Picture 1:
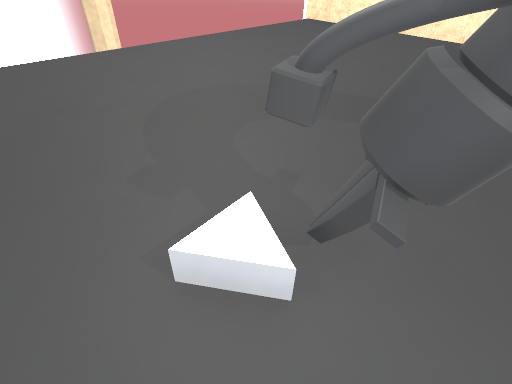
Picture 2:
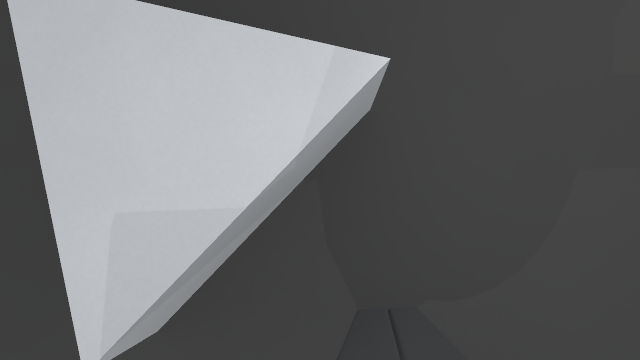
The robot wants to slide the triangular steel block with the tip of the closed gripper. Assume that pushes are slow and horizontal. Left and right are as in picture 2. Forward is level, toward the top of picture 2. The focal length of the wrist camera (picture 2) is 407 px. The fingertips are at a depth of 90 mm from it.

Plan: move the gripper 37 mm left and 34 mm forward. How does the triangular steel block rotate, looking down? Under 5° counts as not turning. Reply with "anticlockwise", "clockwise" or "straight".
straight
